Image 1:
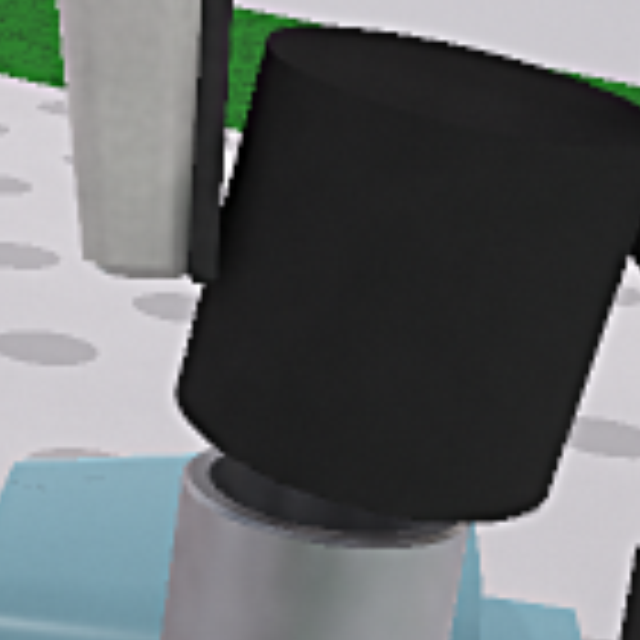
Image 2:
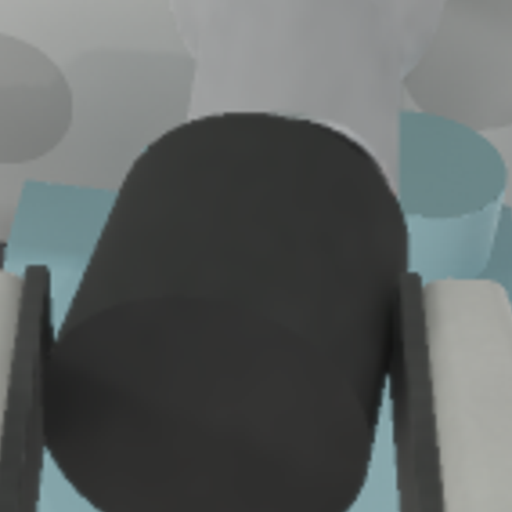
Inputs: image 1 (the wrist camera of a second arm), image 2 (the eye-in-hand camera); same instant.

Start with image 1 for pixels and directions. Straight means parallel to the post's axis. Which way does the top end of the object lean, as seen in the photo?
Right
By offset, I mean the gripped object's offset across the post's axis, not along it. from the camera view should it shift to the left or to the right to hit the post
to the left
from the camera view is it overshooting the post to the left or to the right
to the right
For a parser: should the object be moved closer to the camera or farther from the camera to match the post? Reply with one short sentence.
It should be moved closer to the camera.
